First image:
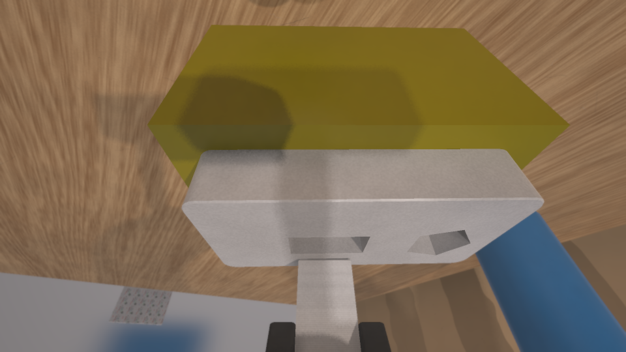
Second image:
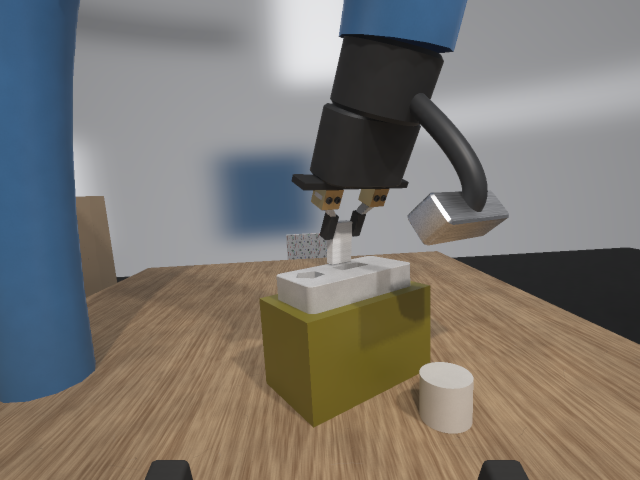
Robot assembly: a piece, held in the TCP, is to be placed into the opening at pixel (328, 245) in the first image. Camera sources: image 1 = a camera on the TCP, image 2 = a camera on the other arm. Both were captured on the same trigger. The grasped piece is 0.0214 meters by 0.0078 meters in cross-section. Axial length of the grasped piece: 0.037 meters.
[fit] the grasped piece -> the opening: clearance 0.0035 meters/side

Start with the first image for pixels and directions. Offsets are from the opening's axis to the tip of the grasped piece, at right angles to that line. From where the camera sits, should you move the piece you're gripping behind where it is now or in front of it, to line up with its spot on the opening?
In front
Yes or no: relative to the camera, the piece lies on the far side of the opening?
Yes
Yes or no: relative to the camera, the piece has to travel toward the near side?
Yes
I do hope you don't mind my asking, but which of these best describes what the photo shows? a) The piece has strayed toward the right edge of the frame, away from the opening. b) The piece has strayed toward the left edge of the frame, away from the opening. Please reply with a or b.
b
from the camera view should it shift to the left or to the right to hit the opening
to the right
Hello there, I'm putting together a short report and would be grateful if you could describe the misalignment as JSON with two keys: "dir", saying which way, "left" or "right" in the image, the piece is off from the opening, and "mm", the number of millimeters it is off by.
{"dir": "left", "mm": 2}
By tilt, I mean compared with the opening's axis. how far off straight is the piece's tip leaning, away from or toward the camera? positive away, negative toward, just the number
+4°
